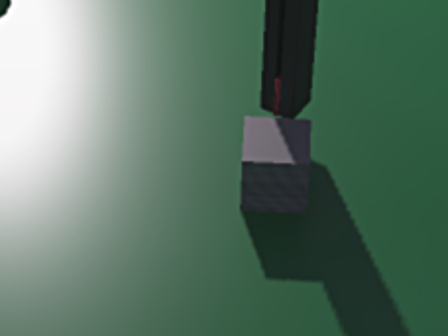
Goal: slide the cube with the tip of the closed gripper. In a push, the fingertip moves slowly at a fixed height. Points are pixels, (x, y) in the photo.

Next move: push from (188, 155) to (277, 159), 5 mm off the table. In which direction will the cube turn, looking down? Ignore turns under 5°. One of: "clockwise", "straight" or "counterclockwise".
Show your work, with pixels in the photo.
In the photo, it goes mostly right.
The center of mass is at (275, 164). Projected to the push's height, it's at (274, 178).
The push's line passes above the center of mass.
Pushing right, above the center of mass, turns it clockwise.
Answer: clockwise
